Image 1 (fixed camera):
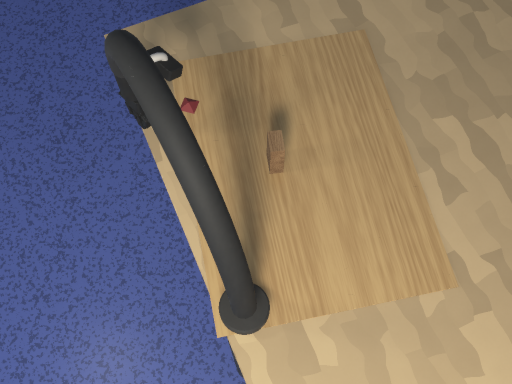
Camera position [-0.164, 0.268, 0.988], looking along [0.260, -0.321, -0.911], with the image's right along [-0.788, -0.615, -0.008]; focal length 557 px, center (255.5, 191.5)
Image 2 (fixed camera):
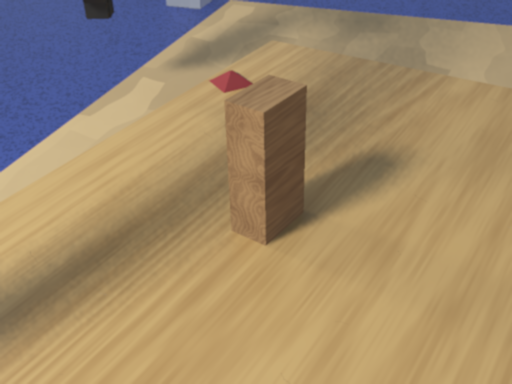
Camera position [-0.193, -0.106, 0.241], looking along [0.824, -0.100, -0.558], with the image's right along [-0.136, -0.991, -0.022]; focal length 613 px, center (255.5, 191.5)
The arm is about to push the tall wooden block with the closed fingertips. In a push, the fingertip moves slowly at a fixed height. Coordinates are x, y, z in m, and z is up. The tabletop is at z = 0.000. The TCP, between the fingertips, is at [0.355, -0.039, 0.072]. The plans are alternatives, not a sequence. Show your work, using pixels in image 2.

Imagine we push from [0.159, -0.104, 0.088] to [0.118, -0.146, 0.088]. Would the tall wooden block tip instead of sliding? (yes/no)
Center of mass: [267, 161]
Path: [179, 82] to [256, 106]
The push is 0.088 m up, and the edge of the base is 0.015 m past the center of mass.
Tipping takes table friction over about 0.2, and most tables have more.
Answer: yes

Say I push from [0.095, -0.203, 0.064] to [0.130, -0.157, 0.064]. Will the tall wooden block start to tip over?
Center of mass: [267, 161]
Path: [364, 154] to [273, 131]
The push is 0.064 m up, and the edge of the base is 0.015 m past the center of mass.
Tipping takes table friction over about 0.2, and most tables have more.
Answer: Yes.
